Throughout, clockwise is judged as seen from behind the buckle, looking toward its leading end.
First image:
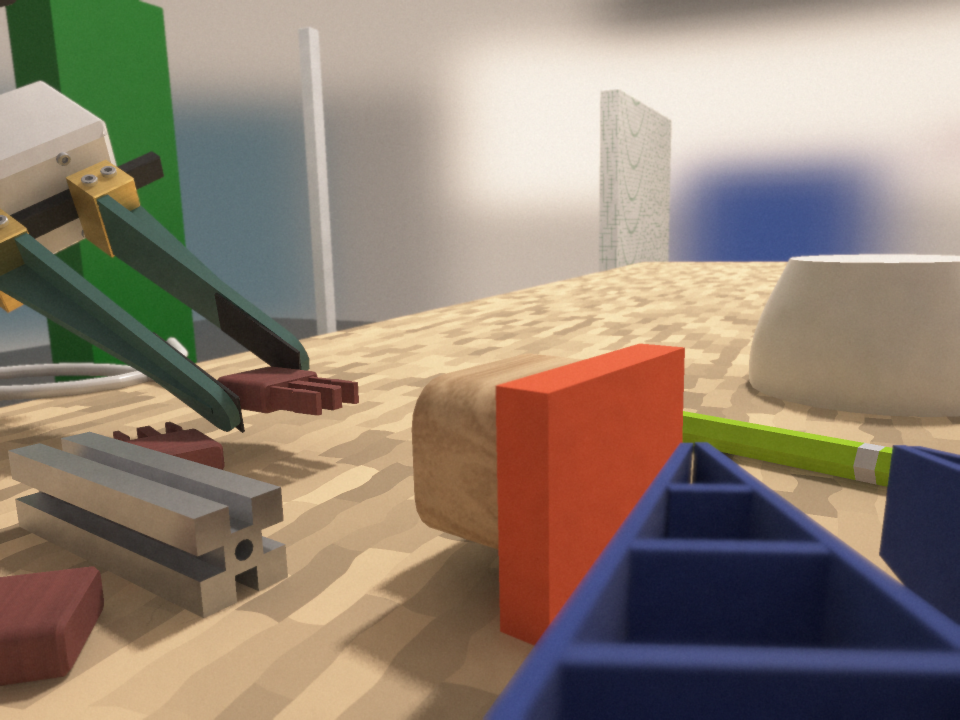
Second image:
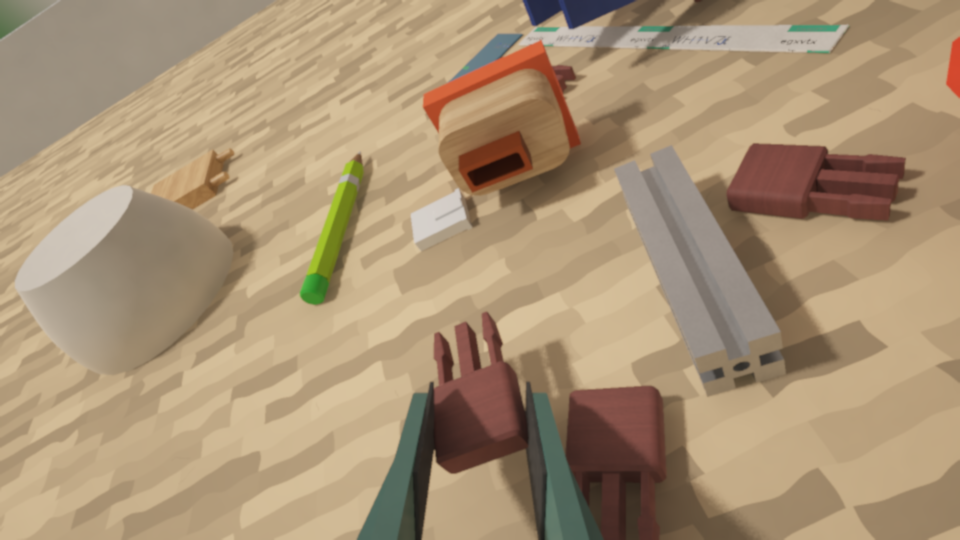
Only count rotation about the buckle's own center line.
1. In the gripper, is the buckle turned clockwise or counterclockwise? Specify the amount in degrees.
26° counterclockwise
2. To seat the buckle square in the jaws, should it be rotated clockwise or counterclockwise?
Clockwise
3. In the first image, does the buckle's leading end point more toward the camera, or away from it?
Toward
